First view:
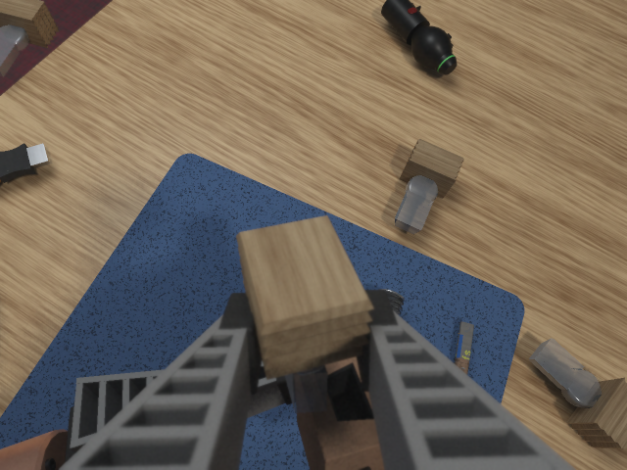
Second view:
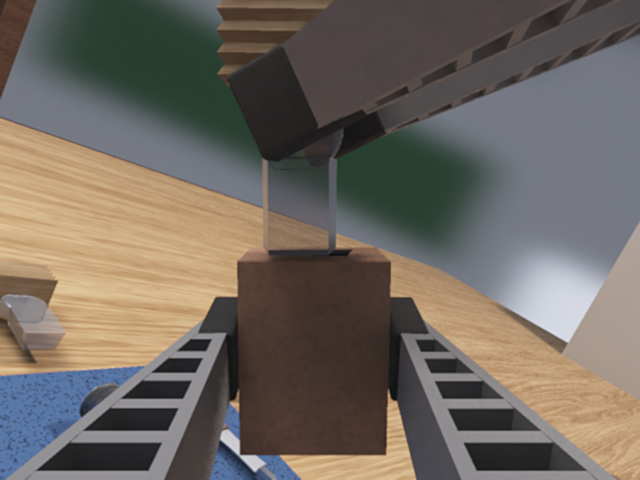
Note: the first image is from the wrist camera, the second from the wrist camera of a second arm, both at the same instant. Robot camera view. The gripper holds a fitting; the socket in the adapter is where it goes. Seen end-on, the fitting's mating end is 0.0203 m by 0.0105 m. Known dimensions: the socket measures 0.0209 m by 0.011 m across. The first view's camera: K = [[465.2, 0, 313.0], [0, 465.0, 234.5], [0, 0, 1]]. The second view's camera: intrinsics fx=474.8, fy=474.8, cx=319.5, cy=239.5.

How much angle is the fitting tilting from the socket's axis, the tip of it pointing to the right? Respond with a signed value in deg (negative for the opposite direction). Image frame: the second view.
0.0

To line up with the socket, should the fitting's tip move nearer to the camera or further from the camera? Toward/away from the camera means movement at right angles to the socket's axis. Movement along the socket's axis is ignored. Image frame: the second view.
Further

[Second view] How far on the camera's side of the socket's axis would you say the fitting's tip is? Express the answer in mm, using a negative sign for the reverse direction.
14.6
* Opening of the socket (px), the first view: (346, 393)
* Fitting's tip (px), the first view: (303, 390)
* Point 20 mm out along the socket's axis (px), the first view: (349, 362)
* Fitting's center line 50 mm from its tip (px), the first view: (300, 299)
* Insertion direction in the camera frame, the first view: [0.00, 0.74, 0.67]
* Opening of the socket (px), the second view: (315, 252)
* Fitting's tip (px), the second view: (298, 252)
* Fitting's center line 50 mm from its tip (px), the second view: (299, 58)
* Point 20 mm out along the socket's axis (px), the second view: (316, 185)
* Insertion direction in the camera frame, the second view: [-0.01, 0.99, 0.12]
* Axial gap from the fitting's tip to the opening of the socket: 2.0 mm
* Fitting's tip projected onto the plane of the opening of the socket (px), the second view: (298, 260)
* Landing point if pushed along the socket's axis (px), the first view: (303, 393)

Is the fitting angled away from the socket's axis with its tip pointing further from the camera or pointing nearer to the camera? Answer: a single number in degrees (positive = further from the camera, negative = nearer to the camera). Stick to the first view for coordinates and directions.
0.0
